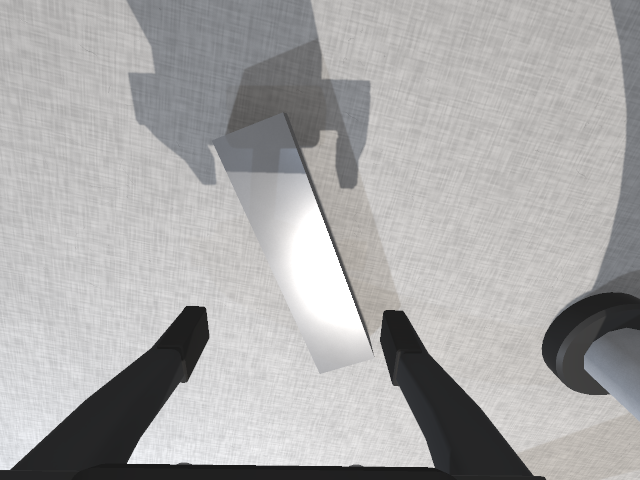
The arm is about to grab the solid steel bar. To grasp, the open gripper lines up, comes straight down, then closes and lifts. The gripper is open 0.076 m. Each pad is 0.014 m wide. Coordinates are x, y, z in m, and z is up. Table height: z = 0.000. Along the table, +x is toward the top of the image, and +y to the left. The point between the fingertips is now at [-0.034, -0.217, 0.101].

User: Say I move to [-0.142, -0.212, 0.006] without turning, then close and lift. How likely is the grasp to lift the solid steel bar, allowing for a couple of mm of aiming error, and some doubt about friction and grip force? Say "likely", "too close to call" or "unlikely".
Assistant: unlikely

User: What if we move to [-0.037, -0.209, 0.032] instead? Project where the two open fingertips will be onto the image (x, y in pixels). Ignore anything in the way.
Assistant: [231, 262] and [348, 264]
